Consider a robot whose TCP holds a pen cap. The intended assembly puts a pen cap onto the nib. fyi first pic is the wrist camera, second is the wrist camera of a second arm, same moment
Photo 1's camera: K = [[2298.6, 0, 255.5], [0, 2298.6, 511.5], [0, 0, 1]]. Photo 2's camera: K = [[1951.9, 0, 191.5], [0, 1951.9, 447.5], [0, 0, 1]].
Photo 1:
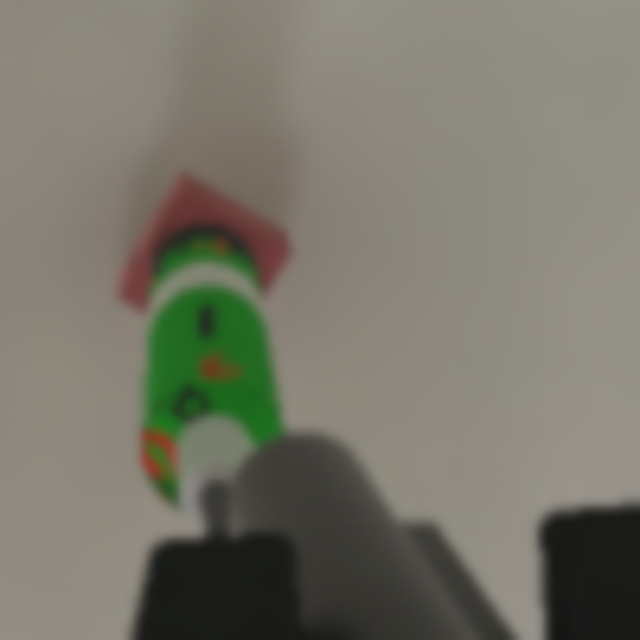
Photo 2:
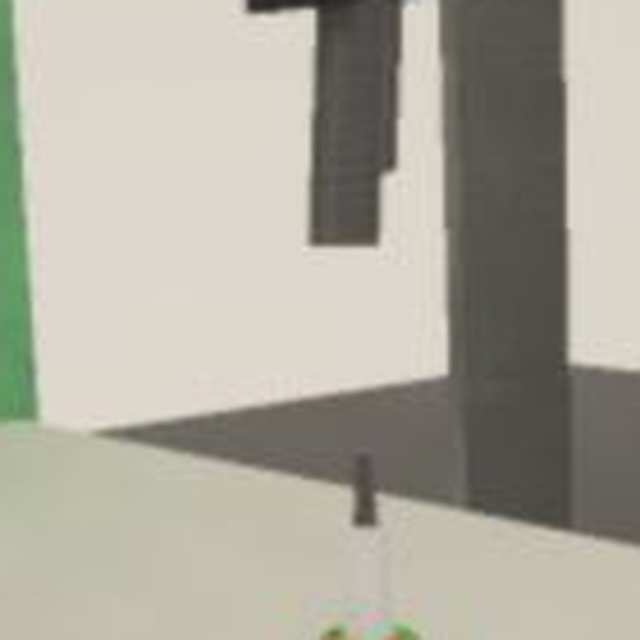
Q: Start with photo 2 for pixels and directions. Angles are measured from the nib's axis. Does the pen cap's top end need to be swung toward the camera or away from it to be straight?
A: The top end needs to be swung toward the camera.

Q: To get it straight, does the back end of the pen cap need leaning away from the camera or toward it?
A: Toward the camera

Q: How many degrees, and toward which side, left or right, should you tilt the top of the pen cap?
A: 4 degrees, left

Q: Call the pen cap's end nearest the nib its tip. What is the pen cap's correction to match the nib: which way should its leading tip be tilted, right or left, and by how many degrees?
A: Right, 4 degrees

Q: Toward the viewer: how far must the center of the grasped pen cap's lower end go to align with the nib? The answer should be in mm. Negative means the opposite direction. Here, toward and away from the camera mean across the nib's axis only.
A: 12

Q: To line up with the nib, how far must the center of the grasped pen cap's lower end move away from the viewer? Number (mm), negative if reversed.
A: -12

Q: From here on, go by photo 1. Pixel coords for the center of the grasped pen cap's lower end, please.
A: (299, 499)

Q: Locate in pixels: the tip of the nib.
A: (218, 535)

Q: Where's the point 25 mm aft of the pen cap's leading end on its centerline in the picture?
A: (360, 614)

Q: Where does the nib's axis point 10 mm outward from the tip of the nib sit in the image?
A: (220, 574)

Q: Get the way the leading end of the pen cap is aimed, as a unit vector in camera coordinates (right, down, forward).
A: [-0.13, -0.28, 0.95]

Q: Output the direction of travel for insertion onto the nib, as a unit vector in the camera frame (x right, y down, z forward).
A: [-0.03, -0.29, 0.96]

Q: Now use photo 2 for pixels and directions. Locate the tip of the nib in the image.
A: (363, 451)

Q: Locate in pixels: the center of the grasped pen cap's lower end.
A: (343, 246)

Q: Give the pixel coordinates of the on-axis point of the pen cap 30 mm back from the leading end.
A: (351, 26)

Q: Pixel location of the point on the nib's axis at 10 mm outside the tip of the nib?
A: (360, 377)

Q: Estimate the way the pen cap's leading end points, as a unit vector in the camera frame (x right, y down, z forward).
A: [-0.03, 0.99, 0.12]

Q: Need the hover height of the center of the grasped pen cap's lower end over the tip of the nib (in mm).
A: 27 mm

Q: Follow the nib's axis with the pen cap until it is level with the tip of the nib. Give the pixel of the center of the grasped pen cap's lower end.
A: (350, 436)

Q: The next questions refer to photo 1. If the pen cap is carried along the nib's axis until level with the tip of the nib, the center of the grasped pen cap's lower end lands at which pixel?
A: (283, 404)
